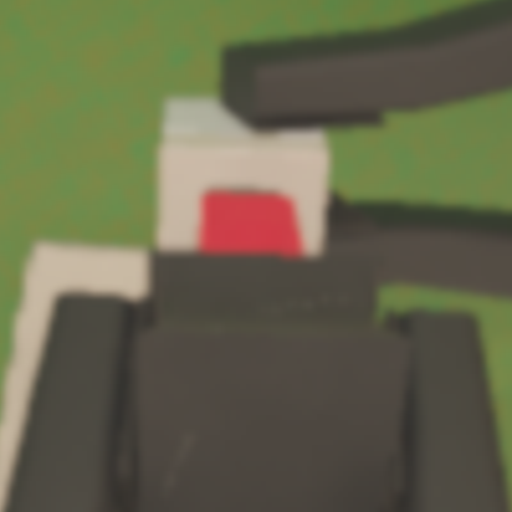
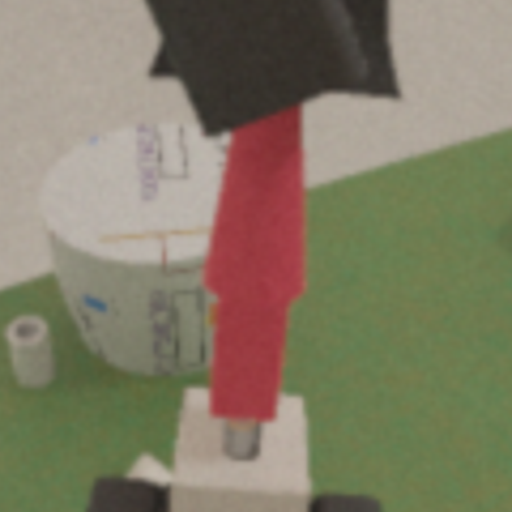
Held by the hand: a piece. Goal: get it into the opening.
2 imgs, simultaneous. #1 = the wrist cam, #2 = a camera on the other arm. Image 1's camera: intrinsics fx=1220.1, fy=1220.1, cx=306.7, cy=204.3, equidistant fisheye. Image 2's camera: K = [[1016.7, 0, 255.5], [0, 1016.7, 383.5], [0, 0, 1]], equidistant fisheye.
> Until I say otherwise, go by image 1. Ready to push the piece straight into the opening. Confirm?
Yes. It's lined up and straight, so guide it straight in.
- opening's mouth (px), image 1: x=242, y=202
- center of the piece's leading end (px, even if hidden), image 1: x=245, y=205
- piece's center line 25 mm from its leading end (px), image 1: x=252, y=282
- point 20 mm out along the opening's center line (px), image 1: x=247, y=262
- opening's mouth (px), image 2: x=242, y=434
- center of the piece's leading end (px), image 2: x=239, y=434
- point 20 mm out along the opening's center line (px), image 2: x=257, y=275
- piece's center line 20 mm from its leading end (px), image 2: x=254, y=275
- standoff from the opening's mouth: 0 mm
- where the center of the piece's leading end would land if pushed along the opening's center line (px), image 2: x=239, y=436
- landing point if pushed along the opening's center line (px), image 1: x=245, y=205

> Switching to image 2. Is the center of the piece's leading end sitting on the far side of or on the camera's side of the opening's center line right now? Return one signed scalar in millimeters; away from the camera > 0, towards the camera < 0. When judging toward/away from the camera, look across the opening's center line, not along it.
0
